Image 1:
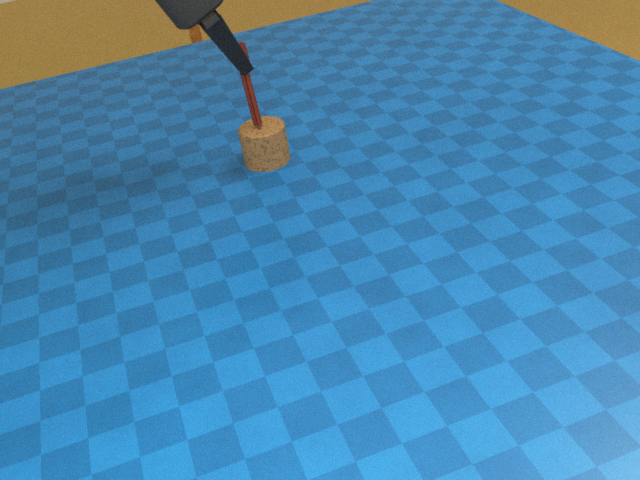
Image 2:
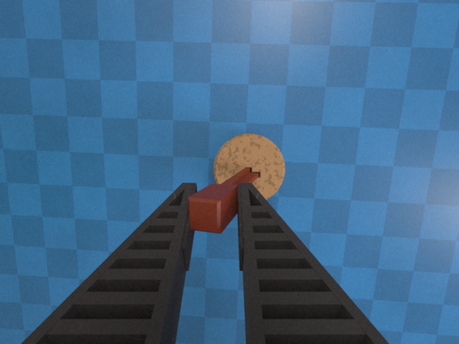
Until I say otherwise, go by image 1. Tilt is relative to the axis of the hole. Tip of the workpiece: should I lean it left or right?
Left.
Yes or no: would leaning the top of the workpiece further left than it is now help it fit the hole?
no
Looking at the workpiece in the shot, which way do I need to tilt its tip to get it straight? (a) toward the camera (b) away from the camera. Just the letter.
b
